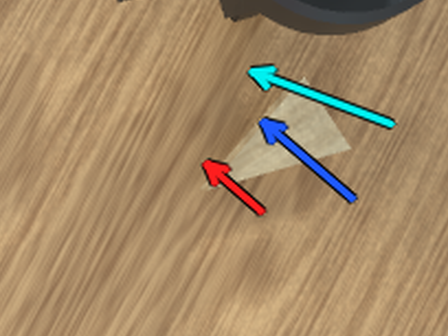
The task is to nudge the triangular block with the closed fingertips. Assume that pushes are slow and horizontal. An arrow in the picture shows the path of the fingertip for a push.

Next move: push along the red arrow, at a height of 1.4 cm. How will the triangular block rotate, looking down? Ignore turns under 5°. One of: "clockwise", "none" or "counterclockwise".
clockwise
